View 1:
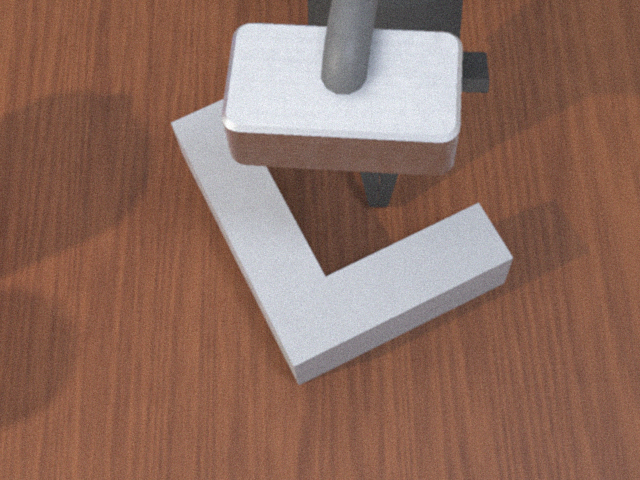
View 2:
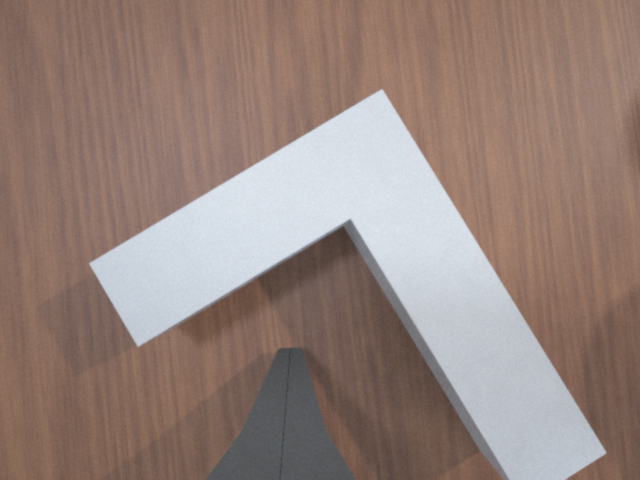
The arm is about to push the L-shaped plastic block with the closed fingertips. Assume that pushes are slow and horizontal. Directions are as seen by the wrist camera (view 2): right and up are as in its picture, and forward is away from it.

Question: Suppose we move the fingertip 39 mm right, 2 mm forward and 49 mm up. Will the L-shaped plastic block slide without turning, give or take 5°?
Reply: Yes.

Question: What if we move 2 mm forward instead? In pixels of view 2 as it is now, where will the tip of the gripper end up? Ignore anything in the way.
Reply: (291, 349)
